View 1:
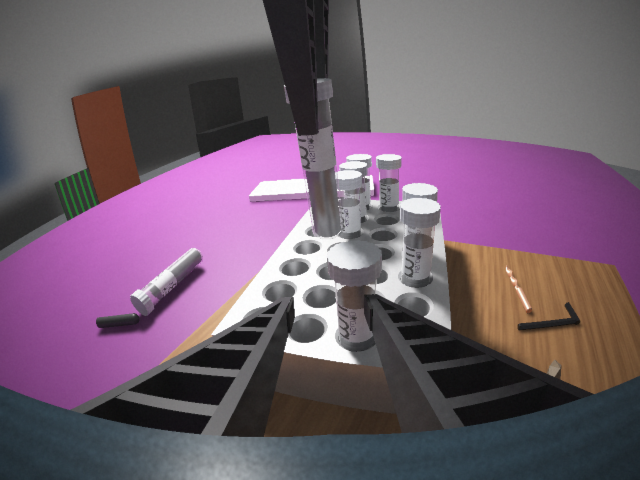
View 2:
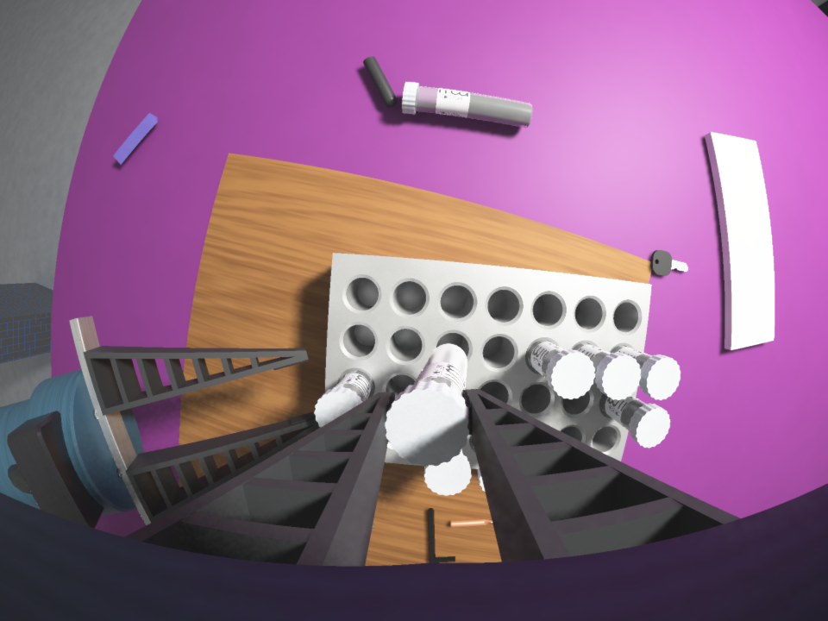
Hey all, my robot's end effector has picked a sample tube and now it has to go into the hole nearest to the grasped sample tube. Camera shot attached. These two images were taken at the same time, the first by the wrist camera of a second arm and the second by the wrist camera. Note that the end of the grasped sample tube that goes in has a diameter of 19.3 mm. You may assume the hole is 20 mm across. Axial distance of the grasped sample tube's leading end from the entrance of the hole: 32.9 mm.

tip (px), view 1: (328, 231)
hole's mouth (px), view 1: (332, 270)
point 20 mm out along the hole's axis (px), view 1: (330, 245)
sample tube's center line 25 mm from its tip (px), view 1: (323, 196)
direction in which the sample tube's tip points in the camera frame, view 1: [0.13, 0.82, 0.56]
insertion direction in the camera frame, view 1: [0.10, 0.89, 0.45]
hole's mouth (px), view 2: (452, 349)
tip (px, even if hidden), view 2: (448, 361)
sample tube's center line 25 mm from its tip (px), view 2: (444, 373)
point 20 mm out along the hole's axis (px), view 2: (455, 356)
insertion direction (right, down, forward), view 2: [0.03, -0.08, 1.00]
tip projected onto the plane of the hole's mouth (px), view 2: (445, 350)
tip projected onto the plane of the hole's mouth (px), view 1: (332, 274)
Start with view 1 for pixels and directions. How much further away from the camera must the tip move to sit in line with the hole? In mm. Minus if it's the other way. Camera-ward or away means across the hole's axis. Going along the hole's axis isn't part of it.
5
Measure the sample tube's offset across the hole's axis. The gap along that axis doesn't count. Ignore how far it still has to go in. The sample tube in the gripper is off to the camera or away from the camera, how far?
To the camera, 5 mm.
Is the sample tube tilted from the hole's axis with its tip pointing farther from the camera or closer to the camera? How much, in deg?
7° farther
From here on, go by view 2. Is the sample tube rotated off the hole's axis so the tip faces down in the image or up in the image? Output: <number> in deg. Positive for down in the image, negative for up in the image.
0
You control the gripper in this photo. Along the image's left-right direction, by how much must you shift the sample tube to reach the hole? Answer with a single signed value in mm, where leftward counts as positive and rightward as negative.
-5 mm
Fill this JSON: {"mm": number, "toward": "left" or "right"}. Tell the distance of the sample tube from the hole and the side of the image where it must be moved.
{"mm": 5, "toward": "right"}
